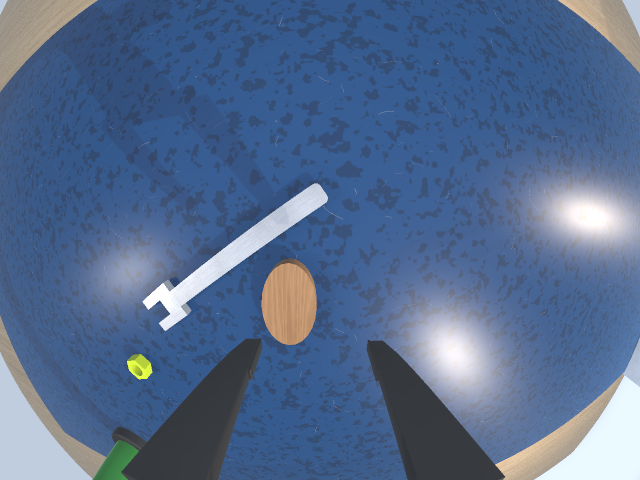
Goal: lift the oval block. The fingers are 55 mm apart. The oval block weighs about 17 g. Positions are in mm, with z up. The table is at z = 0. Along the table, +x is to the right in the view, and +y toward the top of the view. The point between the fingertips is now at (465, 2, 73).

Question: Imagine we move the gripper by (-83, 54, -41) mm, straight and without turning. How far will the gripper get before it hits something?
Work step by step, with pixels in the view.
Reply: Path of the gripper's tip: (314, 345) to (188, 230)
Height above the table: 73 mm to 33 mm
Nothing is in the way.
Answer: All the way
